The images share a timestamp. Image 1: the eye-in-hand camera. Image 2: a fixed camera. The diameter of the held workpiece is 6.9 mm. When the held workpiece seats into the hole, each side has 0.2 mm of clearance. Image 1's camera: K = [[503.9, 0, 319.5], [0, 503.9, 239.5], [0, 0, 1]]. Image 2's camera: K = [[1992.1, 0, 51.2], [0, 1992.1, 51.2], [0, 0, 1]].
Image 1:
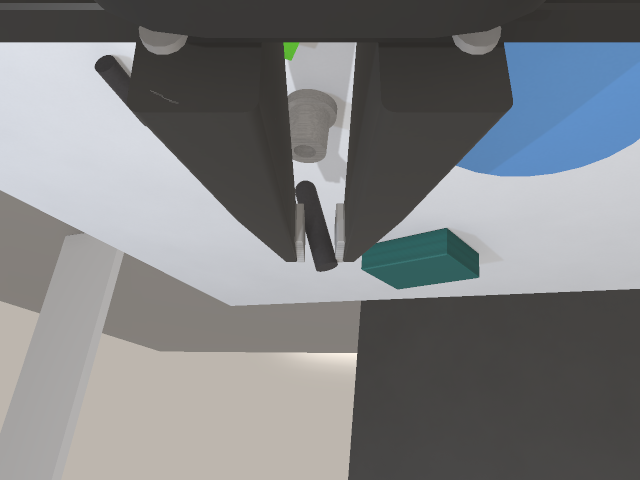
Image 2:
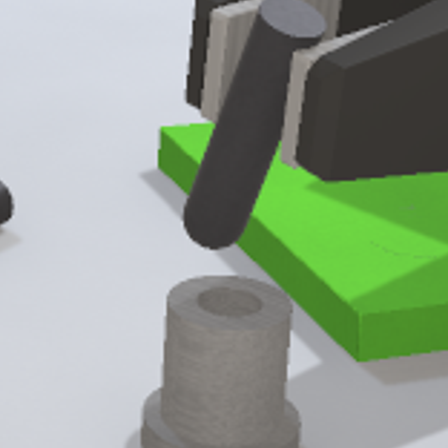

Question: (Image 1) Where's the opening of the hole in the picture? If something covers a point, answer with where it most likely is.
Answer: (304, 151)

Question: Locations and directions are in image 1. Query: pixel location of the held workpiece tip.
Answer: (303, 182)

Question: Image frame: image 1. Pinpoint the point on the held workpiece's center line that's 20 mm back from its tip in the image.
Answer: (318, 237)

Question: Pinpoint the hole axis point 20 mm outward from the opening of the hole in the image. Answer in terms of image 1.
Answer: (297, 206)

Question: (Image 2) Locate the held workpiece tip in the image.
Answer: (206, 240)

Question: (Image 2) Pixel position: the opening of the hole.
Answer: (229, 302)

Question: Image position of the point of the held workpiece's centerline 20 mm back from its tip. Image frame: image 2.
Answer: (261, 96)

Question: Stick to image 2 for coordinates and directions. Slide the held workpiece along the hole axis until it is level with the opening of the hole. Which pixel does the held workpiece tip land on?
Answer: (201, 313)

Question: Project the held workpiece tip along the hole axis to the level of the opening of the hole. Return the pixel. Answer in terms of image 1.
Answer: (306, 159)

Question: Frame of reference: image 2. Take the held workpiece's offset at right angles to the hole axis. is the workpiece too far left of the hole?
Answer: yes

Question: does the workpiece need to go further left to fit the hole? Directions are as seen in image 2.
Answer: no

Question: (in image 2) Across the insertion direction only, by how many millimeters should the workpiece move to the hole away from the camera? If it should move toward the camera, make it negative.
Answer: +3.5 mm

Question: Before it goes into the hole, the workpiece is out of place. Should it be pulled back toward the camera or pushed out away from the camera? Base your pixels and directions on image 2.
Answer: Pushed out

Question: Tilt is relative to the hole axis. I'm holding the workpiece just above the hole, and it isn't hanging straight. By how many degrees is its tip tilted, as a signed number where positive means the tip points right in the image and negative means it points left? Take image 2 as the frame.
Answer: -13.6°

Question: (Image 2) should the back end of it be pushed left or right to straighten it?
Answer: left

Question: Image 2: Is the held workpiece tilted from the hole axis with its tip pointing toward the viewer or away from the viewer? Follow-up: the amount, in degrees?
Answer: 15.4° away

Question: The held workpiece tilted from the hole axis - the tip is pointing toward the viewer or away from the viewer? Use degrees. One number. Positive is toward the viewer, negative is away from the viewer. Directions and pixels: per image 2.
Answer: -15.4
